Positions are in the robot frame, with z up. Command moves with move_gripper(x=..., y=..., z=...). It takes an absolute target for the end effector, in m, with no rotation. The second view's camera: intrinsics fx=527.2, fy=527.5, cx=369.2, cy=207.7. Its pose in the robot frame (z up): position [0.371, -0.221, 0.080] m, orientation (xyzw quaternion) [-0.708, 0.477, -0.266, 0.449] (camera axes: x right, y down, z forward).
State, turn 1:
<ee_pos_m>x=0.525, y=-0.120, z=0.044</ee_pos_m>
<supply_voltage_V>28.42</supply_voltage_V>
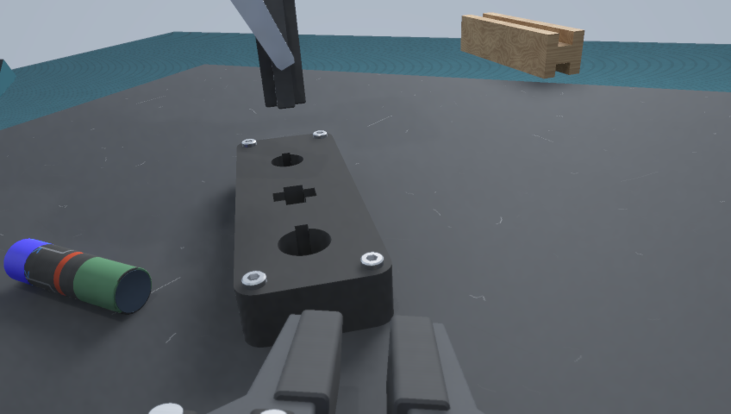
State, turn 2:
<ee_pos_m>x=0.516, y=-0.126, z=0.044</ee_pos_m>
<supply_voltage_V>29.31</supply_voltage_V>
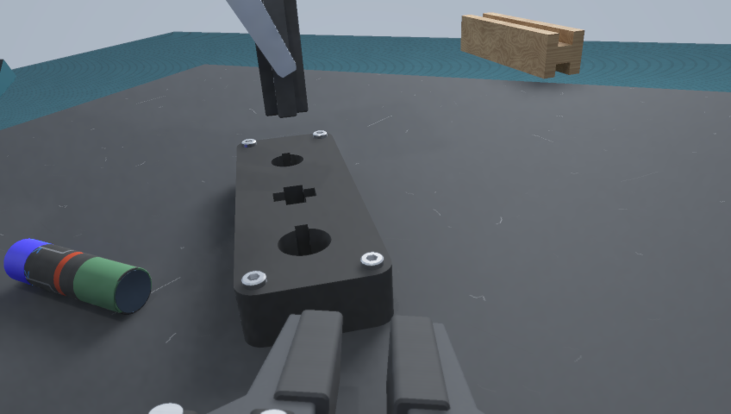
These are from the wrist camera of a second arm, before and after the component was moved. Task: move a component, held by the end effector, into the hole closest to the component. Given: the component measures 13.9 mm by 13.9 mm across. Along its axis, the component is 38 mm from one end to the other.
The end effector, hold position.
move_gripper(x=0.516, y=-0.126, z=0.044)
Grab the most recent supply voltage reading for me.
29.31 V
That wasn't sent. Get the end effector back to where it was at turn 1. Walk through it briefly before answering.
Now at x=0.516, y=-0.126, z=0.044
Move by x=0.009, y=0.006, z=0.000
x: 0.516 + 0.009 = 0.525
y: -0.126 + 0.006 = -0.120
z: 0.044 + 0.000 = 0.044
Answer: move_gripper(x=0.525, y=-0.120, z=0.044)
